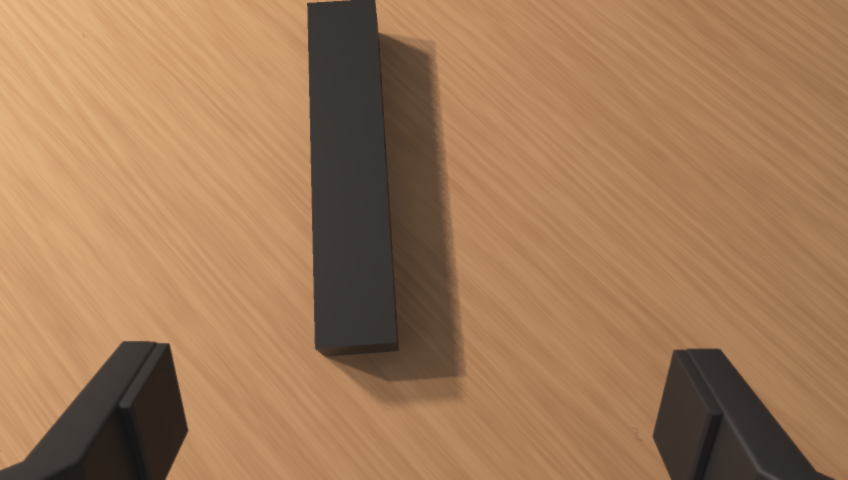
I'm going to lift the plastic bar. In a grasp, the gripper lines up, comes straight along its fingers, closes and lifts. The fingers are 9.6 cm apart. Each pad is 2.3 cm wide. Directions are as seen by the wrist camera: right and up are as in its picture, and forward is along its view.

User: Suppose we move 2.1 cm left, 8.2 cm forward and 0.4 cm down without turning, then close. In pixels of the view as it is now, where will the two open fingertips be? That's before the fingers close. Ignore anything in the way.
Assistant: [213, 340] and [502, 344]

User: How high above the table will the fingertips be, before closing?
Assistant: 1.3 cm

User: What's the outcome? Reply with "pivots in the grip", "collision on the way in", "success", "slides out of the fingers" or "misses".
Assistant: success

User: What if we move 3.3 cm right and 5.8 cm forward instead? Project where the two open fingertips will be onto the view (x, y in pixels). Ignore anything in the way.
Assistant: [369, 340] and [697, 344]

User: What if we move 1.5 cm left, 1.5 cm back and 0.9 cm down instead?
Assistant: [63, 458] and [610, 465]

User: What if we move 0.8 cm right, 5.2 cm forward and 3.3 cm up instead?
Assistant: [282, 228] and [621, 232]

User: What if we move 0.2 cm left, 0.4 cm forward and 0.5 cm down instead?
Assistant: [177, 406] and [645, 412]

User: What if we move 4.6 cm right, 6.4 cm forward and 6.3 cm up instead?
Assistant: [415, 129] and [732, 133]

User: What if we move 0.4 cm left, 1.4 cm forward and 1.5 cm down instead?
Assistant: [185, 441] and [617, 446]

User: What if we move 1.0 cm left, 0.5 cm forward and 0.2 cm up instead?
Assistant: [139, 374] and [603, 380]
